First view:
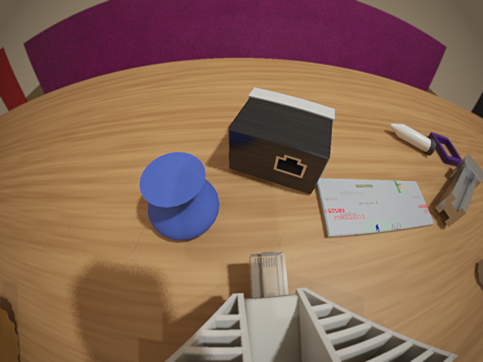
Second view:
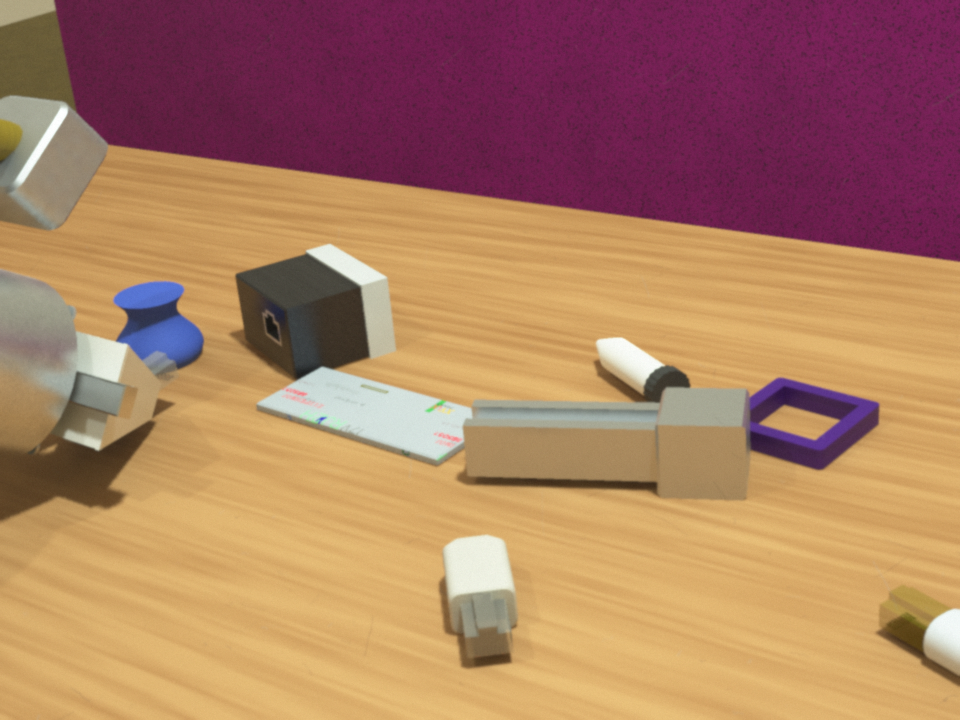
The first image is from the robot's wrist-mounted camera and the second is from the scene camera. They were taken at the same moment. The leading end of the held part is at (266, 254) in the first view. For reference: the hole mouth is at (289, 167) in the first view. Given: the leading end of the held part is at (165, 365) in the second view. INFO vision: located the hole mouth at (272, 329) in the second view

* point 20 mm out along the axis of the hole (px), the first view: (278, 202)
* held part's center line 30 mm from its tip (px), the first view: (271, 338)
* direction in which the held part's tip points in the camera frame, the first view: [-0.03, -0.86, 0.51]
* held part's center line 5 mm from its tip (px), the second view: (155, 372)
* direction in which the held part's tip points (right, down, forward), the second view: [0.56, -0.48, 0.67]
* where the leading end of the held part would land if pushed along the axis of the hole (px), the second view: (274, 332)
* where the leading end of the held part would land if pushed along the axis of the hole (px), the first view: (293, 169)
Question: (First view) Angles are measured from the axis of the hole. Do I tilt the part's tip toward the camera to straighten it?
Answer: No.
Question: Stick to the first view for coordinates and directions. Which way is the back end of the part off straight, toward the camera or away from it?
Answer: Away from the camera, by 7.4°.
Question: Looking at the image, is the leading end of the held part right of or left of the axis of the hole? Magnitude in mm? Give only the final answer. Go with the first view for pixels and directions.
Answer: right, 1.7 mm
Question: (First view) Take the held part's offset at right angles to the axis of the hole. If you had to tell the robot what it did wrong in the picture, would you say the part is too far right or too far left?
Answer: I'd say it's too far right.
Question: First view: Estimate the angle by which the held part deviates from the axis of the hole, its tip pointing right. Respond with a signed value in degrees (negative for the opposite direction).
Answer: -23.2
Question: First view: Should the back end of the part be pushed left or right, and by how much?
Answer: Left, 23.2°
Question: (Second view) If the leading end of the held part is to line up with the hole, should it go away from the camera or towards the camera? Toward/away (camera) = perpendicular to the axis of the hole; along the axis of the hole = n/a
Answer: away
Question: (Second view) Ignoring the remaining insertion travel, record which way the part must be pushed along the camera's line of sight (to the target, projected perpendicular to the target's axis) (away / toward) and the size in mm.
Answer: Away, 1.3 mm
